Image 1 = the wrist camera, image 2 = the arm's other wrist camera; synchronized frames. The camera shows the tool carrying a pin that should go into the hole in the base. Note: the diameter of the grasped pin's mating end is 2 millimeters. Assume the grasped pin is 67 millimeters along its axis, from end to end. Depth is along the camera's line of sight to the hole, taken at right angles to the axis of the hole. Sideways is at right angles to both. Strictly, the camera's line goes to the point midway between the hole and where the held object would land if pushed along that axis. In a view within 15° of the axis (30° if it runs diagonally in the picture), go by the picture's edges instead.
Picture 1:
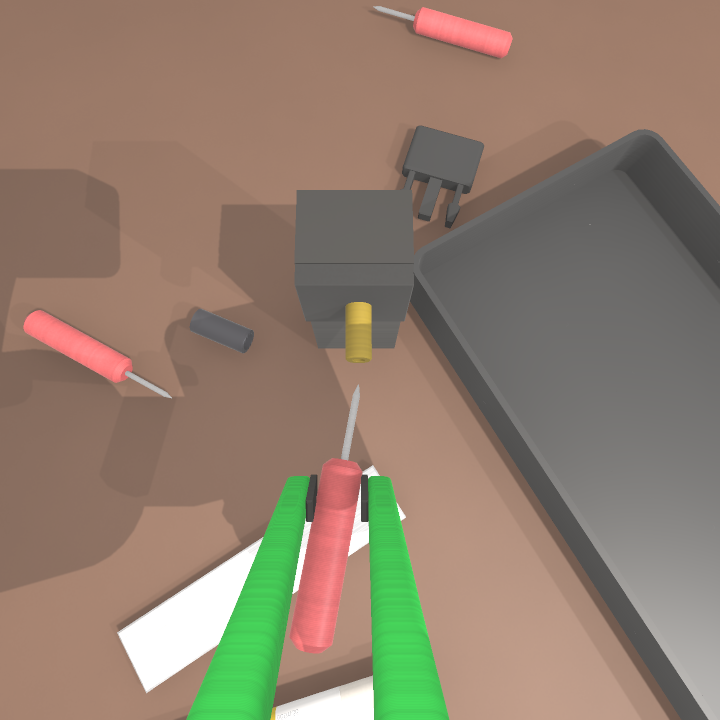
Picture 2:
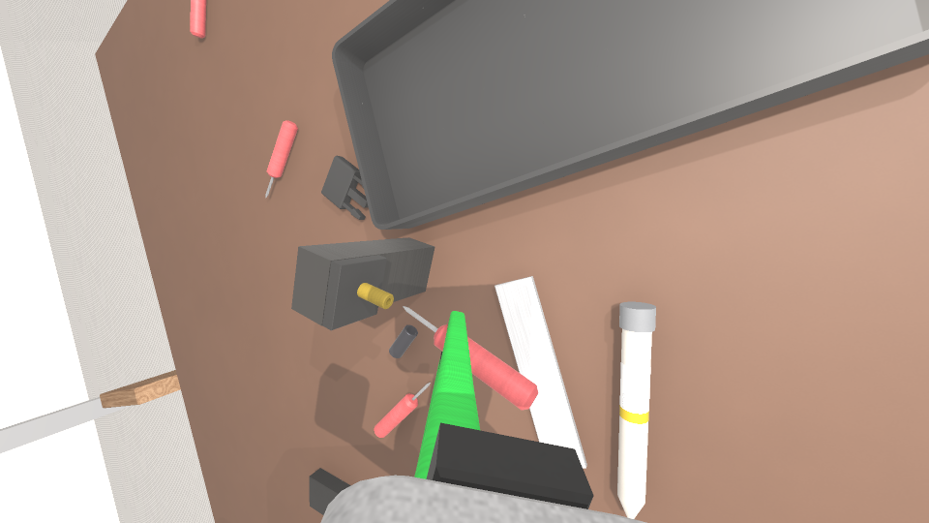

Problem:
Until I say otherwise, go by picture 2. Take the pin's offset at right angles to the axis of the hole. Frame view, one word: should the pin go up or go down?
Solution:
down

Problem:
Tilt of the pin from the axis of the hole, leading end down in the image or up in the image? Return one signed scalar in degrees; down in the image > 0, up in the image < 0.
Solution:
-10

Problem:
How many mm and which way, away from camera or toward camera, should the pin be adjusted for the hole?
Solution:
1.9 mm toward the camera.

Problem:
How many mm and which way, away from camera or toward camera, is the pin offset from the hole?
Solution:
1.9 mm away from the camera.

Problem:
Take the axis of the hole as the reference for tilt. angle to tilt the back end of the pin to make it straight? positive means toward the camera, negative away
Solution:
+4°

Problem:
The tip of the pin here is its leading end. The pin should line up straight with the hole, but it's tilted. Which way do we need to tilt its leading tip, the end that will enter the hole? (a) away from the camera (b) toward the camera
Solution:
a
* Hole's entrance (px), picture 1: [358, 360]
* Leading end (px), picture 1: [358, 384]
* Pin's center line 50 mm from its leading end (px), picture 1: [322, 574]
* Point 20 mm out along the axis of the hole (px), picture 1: [358, 432]
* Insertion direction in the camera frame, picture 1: [0.00, -0.97, 0.25]
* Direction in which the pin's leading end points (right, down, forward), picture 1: [0.18, -0.95, 0.26]
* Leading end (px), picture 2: [402, 306]
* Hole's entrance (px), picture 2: [388, 301]
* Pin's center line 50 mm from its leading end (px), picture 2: [495, 373]
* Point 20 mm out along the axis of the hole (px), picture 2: [424, 318]
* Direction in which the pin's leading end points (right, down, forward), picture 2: [-0.79, -0.47, 0.38]
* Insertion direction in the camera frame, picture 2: [-0.86, -0.31, 0.42]
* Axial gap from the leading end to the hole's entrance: 6.5 mm
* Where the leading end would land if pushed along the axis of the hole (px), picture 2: [391, 301]
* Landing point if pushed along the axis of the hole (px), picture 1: [358, 362]
